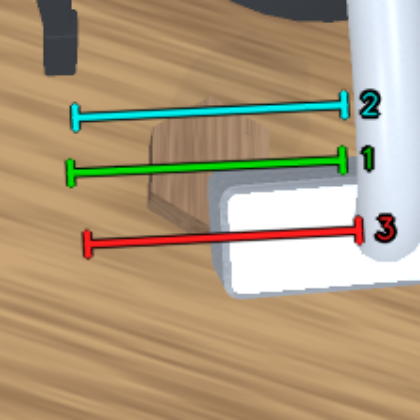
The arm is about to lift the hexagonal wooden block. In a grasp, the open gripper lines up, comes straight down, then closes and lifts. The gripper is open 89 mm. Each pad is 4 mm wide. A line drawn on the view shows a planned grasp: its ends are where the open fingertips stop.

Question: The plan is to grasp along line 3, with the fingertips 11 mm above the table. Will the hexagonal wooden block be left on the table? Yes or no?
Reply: Yes
